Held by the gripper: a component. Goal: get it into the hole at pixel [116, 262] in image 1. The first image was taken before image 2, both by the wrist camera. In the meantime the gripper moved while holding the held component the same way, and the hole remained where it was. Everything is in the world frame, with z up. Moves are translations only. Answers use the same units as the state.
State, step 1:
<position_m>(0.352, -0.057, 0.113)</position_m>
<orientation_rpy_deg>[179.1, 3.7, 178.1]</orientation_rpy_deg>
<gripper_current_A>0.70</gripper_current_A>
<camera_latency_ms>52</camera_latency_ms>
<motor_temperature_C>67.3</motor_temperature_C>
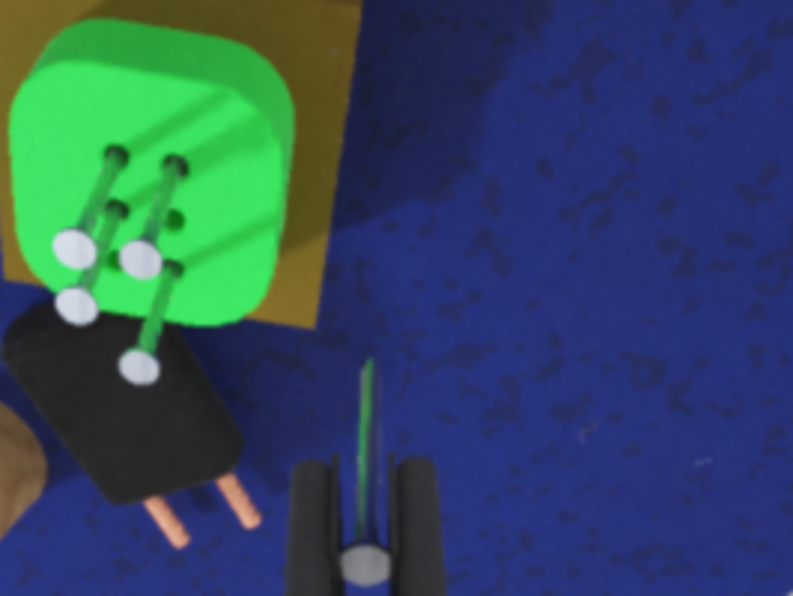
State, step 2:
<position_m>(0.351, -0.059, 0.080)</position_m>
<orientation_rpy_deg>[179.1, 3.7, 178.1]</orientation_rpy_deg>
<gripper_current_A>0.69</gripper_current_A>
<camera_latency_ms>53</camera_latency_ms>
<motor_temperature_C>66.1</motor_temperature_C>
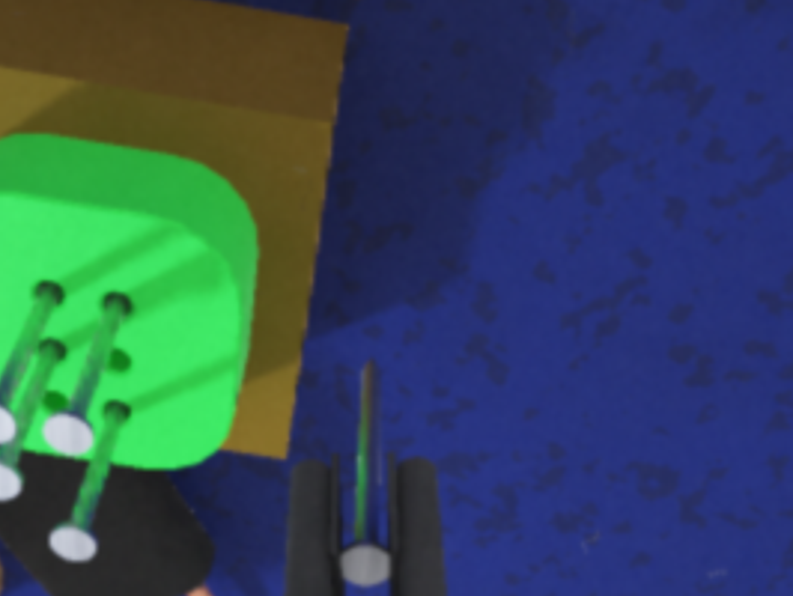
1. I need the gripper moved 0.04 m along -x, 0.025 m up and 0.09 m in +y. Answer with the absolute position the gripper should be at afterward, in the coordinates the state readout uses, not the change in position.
(0.311, 0.031, 0.105)
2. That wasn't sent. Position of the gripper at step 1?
(0.352, -0.057, 0.113)
